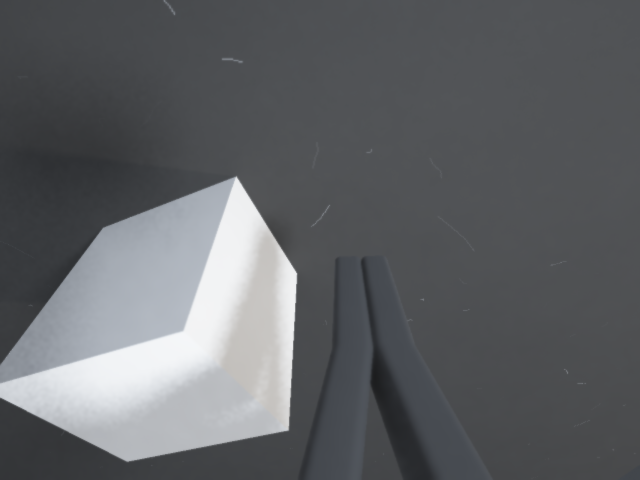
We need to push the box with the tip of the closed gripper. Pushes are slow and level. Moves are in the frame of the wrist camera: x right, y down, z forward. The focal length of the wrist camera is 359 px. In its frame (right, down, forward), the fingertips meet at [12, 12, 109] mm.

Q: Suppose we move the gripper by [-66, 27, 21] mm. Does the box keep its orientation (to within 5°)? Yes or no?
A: No

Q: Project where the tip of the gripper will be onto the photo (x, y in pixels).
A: [169, 347]

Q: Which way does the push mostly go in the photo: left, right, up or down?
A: left

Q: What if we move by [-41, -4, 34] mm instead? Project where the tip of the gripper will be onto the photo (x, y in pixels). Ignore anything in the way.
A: [247, 260]

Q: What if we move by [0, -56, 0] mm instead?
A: [359, 95]

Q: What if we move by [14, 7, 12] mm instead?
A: [396, 295]

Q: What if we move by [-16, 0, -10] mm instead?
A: [304, 283]

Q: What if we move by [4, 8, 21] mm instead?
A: [363, 294]

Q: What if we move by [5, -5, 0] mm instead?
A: [375, 264]

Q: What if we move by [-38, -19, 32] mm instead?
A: [254, 221]
